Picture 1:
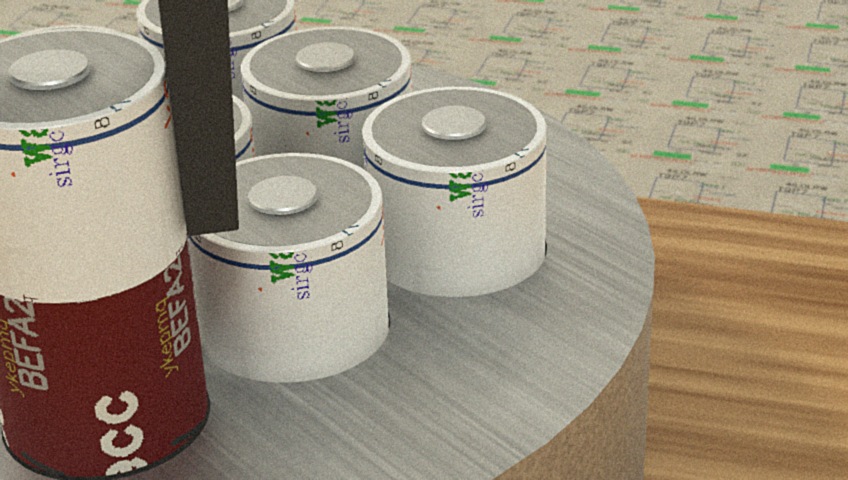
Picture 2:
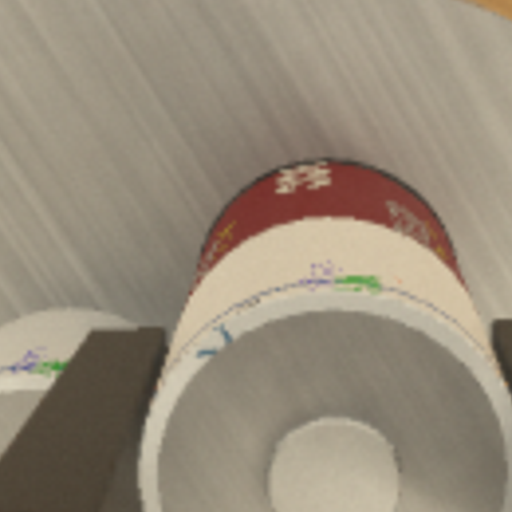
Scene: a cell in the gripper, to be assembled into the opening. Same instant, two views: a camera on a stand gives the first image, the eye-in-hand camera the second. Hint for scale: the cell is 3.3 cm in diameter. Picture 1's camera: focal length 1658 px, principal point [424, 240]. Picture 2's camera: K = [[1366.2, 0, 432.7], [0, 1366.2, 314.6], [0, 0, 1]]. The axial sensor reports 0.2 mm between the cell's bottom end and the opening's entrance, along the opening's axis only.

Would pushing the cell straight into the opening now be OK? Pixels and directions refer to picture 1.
Yes. It's lined up and straight, so push it straight in.
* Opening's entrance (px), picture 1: [106, 414]
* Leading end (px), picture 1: [106, 413]
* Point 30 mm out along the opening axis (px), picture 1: [81, 258]
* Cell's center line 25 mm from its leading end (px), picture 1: [85, 284]
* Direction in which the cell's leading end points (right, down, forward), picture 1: [0.03, 0.85, 0.52]
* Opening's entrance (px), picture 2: [328, 288]
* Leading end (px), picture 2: [328, 290]
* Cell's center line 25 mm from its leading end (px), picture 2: [330, 350]
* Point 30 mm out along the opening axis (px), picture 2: [330, 361]
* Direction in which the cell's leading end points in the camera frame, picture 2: [-0.08, -0.28, 0.96]
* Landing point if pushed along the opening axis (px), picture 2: [328, 290]
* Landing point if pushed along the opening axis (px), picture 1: [106, 414]
